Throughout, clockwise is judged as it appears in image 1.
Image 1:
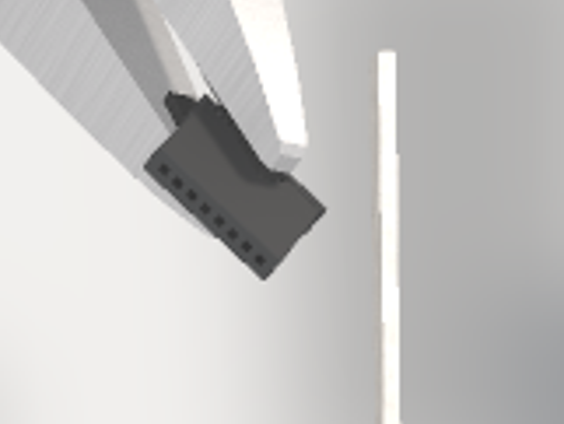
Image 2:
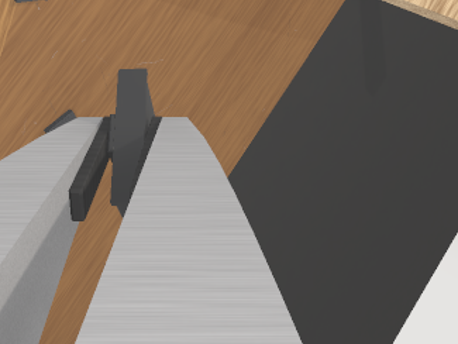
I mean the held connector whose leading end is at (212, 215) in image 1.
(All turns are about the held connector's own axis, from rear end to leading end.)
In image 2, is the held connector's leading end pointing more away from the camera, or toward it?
Away
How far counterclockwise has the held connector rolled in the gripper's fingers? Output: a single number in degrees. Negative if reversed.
-3
